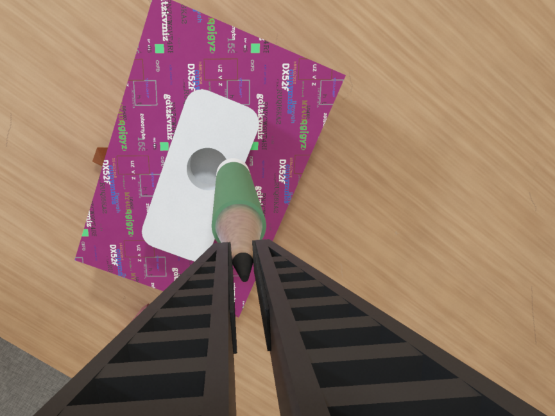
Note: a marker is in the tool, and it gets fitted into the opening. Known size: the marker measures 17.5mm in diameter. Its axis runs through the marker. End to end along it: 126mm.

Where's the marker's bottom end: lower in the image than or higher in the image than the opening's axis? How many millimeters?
lower, 2 mm
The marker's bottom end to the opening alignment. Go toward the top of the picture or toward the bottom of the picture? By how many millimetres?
up, 2 mm
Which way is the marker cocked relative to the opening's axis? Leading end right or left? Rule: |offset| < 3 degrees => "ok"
ok
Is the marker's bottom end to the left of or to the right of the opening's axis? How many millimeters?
right, 14 mm
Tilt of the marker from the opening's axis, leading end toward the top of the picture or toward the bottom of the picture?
up
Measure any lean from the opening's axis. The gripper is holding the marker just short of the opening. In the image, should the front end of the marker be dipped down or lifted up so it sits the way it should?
down
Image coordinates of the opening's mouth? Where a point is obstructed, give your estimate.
(207, 169)
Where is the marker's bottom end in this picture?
(233, 174)
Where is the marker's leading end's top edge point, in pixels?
(233, 159)
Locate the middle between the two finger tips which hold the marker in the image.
(242, 256)
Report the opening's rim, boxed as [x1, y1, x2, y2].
[186, 147, 228, 190]
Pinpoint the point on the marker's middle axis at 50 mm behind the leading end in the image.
(235, 197)
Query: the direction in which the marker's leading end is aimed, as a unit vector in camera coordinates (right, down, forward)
[-0.01, -0.33, 0.94]
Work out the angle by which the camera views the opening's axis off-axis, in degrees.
8 degrees
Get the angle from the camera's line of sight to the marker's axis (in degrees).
11 degrees
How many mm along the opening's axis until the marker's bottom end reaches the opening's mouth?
Hard to tell when looking along the axis: roughly 0 to 12 mm. A side view would settle it.
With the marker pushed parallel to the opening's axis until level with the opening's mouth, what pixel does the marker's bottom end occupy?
(232, 172)
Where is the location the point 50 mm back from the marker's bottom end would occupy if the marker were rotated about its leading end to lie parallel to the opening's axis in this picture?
(234, 192)
